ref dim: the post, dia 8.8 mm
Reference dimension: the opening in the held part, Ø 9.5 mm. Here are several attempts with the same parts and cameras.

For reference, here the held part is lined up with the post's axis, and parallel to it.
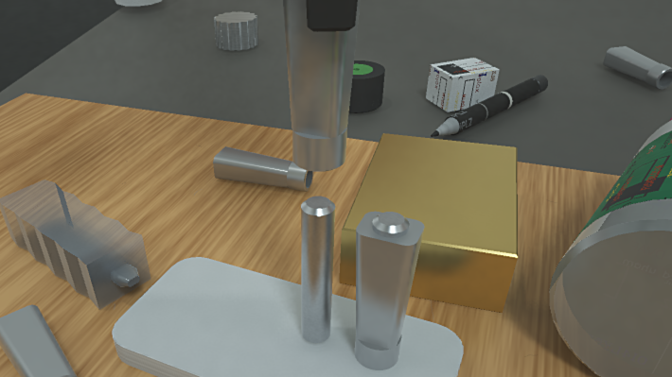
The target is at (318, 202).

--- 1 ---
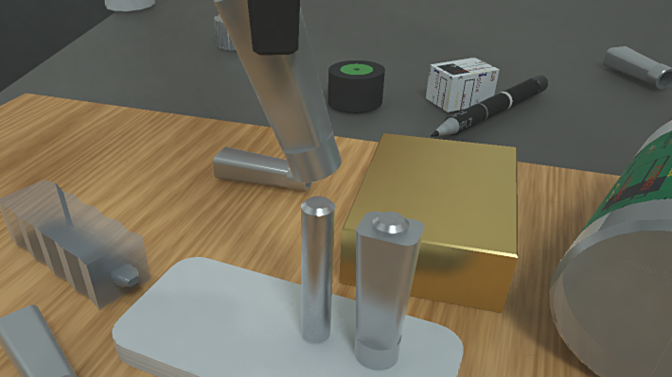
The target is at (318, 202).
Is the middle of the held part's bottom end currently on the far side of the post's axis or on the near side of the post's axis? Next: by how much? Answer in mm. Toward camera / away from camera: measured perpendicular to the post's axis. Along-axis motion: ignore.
far side, 1.8 mm

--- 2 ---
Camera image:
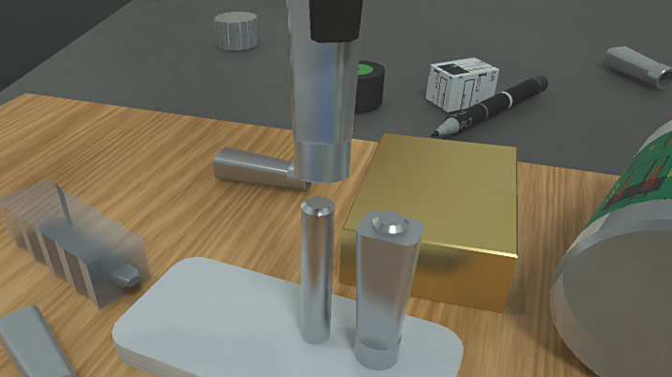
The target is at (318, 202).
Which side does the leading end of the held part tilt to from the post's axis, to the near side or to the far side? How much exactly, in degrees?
near side, 13.4 degrees
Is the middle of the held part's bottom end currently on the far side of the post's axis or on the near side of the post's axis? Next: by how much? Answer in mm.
near side, 10.2 mm

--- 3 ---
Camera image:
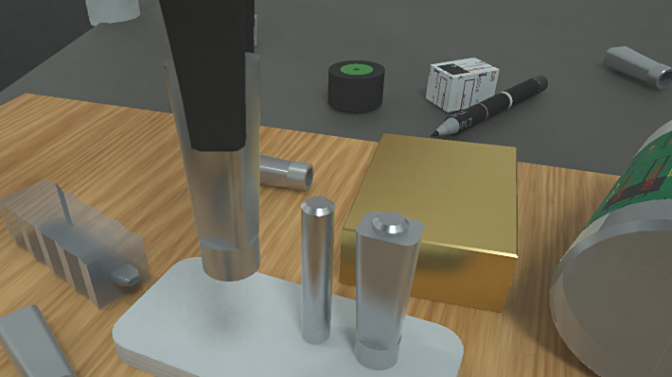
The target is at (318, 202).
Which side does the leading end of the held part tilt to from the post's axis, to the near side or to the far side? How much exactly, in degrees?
0.0 degrees
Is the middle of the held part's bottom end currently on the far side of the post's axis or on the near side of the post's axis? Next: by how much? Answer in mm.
near side, 25.0 mm

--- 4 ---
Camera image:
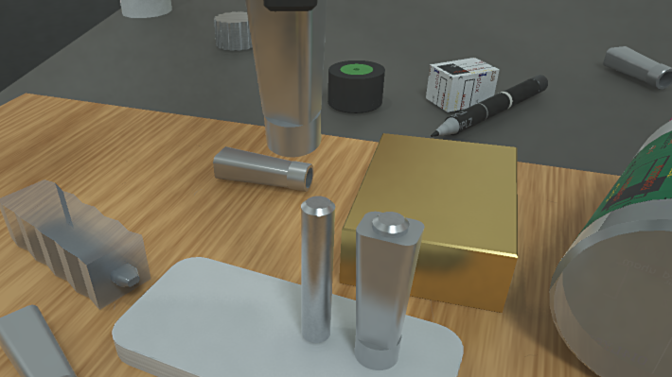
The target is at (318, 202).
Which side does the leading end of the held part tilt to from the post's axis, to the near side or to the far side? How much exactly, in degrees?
far side, 11.2 degrees
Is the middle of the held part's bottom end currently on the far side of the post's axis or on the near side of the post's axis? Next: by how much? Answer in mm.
near side, 2.1 mm

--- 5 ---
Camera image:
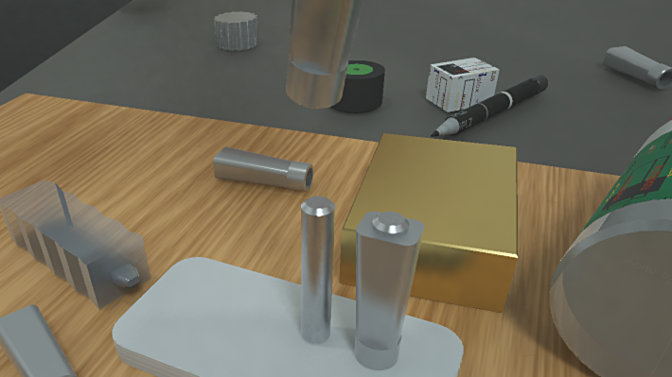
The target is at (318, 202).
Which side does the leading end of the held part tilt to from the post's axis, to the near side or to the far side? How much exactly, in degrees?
far side, 12.1 degrees
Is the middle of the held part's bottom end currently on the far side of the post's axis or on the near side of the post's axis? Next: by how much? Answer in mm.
far side, 0.4 mm

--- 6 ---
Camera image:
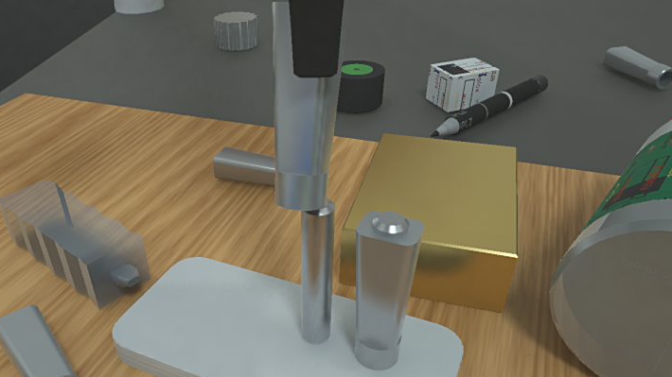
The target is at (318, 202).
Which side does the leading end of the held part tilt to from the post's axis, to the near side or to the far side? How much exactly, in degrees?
near side, 15.8 degrees
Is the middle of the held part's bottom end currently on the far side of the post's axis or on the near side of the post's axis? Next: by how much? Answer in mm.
near side, 5.7 mm
